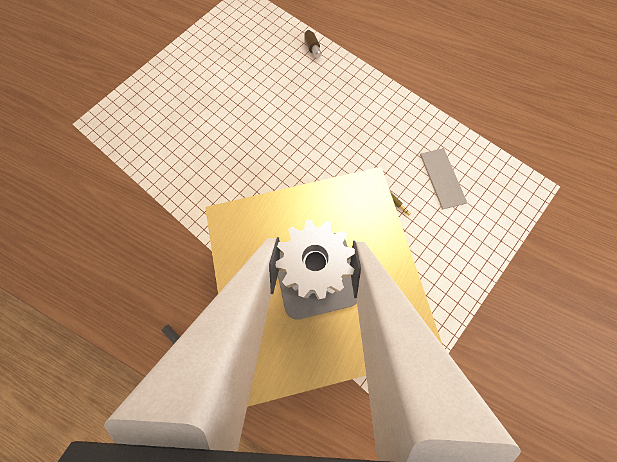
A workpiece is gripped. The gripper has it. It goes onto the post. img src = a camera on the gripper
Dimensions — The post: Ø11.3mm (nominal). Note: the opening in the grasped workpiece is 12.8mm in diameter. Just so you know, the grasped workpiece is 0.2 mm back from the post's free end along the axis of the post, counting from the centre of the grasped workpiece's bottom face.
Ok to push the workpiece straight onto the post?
Yes. It's lined up and straight, so guide it straight on.
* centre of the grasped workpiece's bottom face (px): (315, 262)
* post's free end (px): (315, 262)
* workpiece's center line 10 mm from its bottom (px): (315, 259)
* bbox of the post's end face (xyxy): [305, 251, 325, 272]
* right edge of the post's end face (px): (326, 262)
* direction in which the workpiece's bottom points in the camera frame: [0.02, 0.25, 0.97]
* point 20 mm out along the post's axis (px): (315, 256)
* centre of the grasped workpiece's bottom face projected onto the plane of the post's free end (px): (315, 262)
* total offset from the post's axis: 0 mm
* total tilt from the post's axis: 0 degrees
